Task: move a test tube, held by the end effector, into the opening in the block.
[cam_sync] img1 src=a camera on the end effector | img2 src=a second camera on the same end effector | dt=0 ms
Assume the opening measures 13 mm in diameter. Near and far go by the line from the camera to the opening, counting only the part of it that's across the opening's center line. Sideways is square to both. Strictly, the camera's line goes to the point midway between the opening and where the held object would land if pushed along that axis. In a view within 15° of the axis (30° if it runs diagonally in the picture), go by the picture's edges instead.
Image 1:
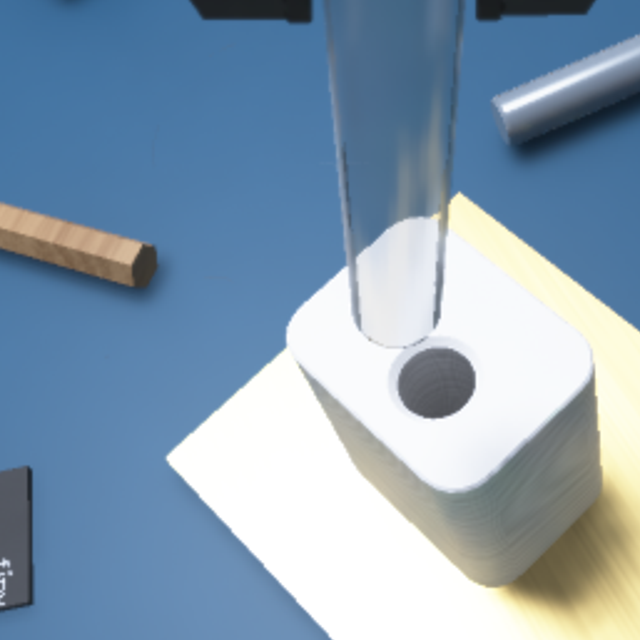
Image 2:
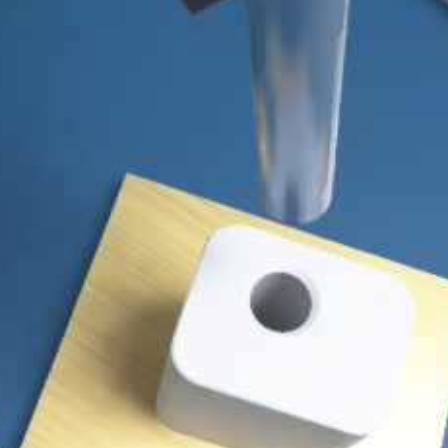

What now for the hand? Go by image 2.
Swing the test tube's rear end 10° right and 6° farther from the camera, pivoting on its leading end. Move the test tube 6.7 mm right and 4.0 mm closer to the camera. Then slide it straight in.
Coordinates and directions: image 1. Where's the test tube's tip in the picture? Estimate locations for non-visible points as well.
(396, 309)
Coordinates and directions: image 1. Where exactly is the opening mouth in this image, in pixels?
(435, 378)
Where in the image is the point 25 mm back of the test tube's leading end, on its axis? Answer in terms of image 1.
(395, 218)
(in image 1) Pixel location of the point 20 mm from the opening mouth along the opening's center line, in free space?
(415, 319)
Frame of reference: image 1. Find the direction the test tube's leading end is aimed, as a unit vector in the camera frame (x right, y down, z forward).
[0.02, 0.35, 0.94]
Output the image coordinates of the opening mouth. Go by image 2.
(282, 299)
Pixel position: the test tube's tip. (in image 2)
(296, 193)
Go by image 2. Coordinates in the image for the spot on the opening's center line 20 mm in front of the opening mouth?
(301, 266)
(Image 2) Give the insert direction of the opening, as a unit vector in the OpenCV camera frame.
[-0.17, 0.36, 0.92]
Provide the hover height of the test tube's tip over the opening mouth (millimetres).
37.1
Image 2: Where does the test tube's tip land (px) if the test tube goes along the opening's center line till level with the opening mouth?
(261, 268)
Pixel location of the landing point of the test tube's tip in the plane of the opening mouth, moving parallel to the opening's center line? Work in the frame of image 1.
(437, 422)
